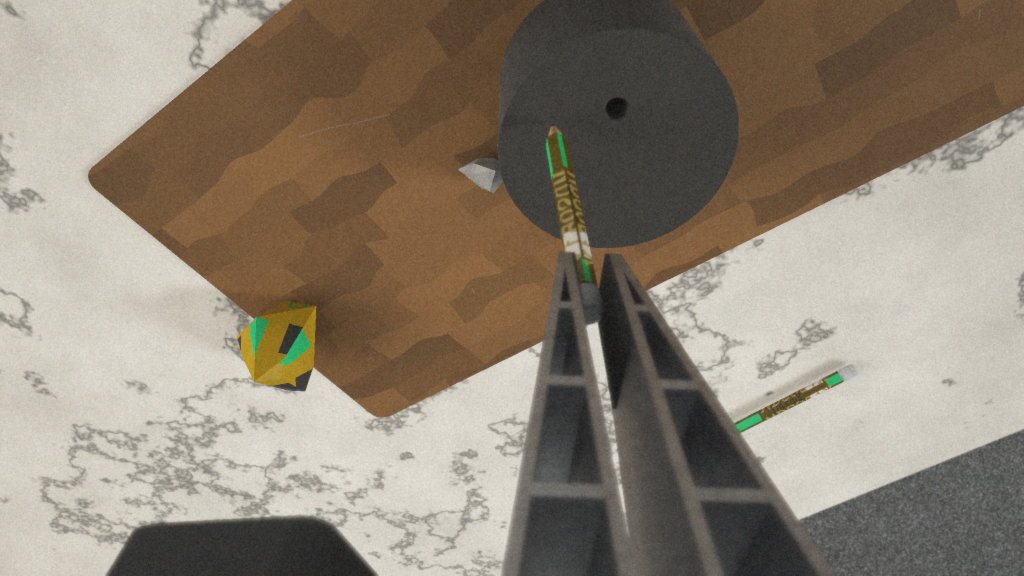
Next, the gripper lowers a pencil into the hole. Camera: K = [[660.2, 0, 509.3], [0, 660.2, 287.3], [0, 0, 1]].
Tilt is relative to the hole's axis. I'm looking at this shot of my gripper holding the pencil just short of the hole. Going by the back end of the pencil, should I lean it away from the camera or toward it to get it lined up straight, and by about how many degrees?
Toward the camera, 4.7°
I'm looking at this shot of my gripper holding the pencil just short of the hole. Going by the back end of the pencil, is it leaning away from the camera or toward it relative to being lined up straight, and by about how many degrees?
Away from the camera, 4.7°
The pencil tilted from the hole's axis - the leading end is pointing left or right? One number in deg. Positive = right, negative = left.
-1.4
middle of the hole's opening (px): (617, 109)
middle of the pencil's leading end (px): (552, 124)
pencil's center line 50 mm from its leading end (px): (569, 214)
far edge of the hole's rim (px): (618, 119)
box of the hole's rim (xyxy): [605, 98, 628, 119]
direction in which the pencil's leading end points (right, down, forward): [-0.05, -0.68, 0.73]
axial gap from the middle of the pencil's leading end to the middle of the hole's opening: 2 mm
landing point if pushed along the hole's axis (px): (552, 121)
